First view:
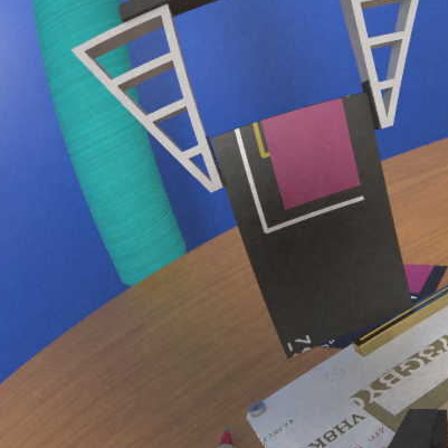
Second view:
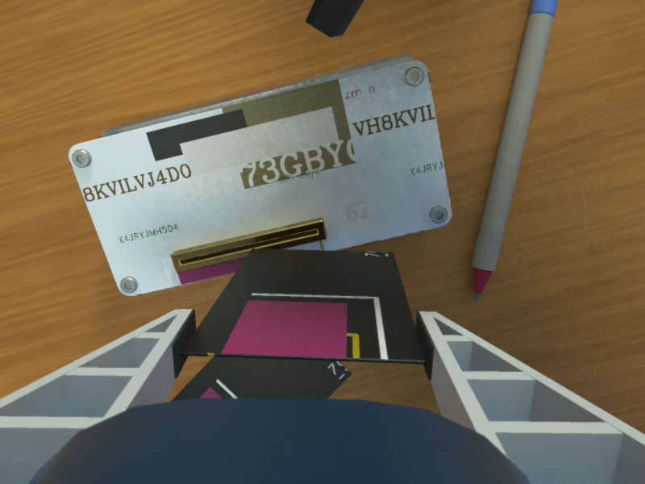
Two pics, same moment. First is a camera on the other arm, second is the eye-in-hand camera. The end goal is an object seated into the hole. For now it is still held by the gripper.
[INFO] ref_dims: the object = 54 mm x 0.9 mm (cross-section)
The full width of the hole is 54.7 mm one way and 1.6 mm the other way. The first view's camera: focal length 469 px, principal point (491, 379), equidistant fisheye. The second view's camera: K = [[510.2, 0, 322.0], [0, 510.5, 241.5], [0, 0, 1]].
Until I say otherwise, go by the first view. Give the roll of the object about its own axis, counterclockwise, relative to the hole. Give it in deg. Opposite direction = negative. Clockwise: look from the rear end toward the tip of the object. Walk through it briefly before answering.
Across its tip, its midline runs from (290, 357) to (410, 308)
Matched to the hole, that would run from (295, 363) to (402, 303)
So it's rolled about 14° clockwise
Answer: -14

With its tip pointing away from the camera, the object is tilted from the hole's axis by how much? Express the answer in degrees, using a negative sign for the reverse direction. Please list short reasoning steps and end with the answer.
If it were straight, the object would be seen about 65° from end-on
It's seen about 63° from end-on
Its rear end leans 65 - 63 = 2° toward the camera, so its tip points away from the camera
Answer: 2

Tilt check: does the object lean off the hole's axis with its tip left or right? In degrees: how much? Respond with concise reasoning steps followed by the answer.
Tip at (351, 331)
50 mm back along its center line: (314, 210)
If it were straight, that would be at (307, 212)
The difference has a component of 8.0 px right
At about 2.86 px/mm, that's 8.0 / 2.86 = 2.8 mm
Its rear end leans asin(2.8 / 50) = 3° that way, so its tip points left
Answer: 3° left

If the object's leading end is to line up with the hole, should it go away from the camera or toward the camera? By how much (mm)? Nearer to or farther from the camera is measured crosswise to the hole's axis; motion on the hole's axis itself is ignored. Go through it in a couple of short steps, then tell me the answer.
The first view: tip at (351, 331), hole at (417, 306)
The second view: tip at (322, 251), hole at (248, 247)
Let g be the gap along the axis, d the offset away from the first view's camera, and s the offset to the right in the first view
s ≈ -28.2 mm
In the first view it looks -1.5 mm out along the axis: 0.91 g + 0.42 d + 0.03 s = -1.5
In the second view it looks -10.5 mm out along the axis: 0.33 g + 0.91 d + 0.24 s = -10.5
Solving: g = 1.4 mm, d = -4.6 mm
Answer: 4.6 mm away
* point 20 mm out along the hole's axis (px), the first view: (404, 261)
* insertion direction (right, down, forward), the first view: [0.19, 0.79, 0.59]
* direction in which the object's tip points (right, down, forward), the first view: [0.13, 0.79, 0.60]
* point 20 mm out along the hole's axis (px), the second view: (239, 264)
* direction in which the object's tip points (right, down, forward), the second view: [0.05, -0.26, 0.97]
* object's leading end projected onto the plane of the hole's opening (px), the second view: (322, 250)
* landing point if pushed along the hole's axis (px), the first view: (352, 334)

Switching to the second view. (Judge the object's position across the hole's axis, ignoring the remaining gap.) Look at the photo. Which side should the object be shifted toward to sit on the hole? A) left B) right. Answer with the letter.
A

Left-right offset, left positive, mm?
-27.9 mm

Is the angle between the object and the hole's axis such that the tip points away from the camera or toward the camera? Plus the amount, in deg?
1° away

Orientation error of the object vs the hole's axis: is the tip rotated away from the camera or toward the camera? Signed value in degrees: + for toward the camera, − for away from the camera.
-1
